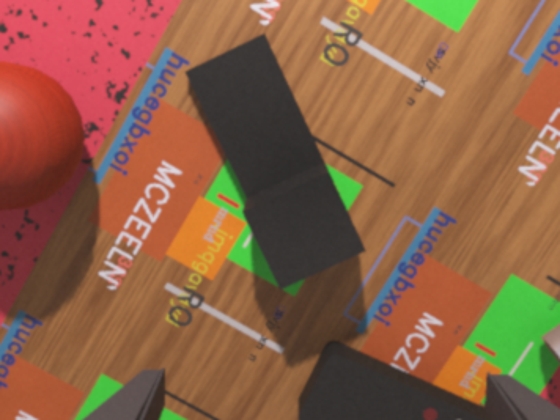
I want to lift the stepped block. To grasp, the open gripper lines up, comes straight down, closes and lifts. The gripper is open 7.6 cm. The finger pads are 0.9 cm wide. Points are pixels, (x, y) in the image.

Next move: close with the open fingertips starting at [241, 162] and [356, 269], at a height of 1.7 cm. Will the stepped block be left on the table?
No.
